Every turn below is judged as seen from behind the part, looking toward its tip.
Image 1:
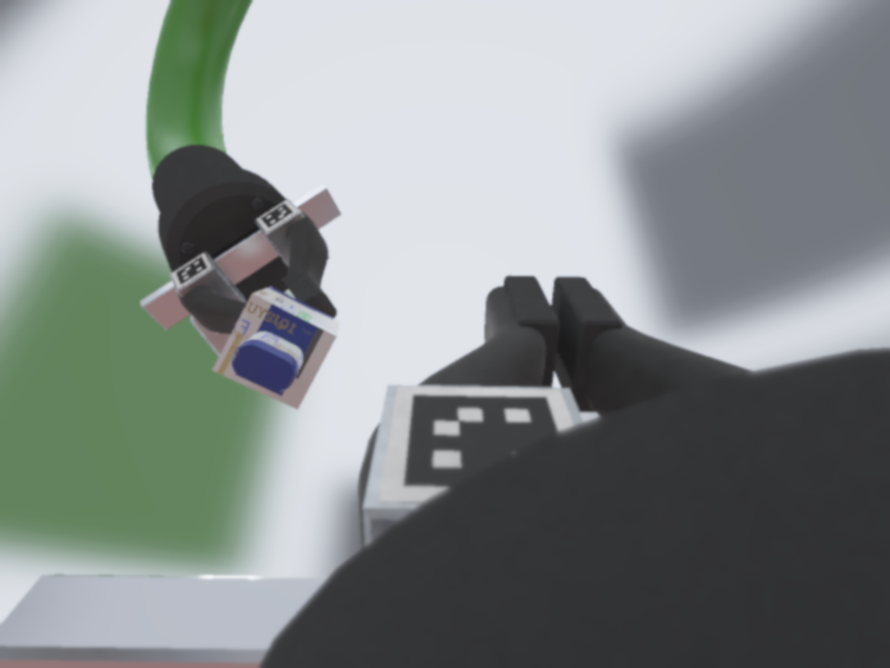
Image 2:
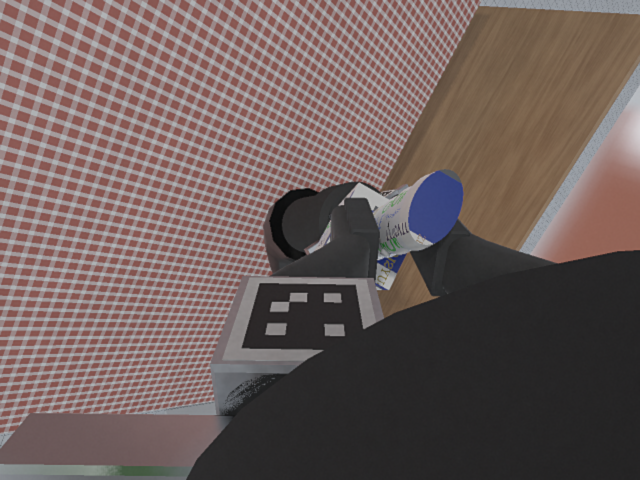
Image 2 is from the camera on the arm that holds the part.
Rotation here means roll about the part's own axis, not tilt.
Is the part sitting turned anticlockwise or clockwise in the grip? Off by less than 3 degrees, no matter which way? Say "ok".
clockwise
